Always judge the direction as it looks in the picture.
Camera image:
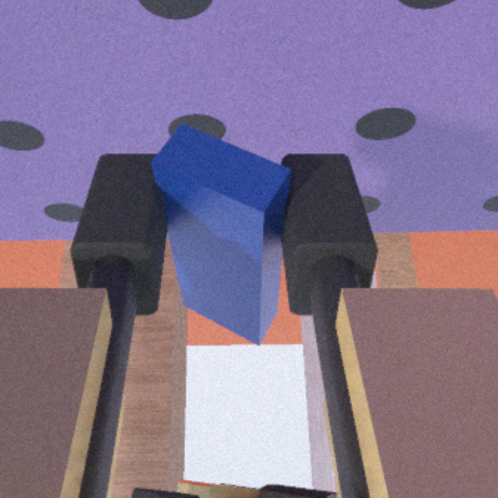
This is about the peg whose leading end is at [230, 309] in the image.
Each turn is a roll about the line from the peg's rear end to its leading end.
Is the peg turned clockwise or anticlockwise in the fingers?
Clockwise
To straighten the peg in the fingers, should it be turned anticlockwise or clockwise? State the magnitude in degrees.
30 degrees anticlockwise
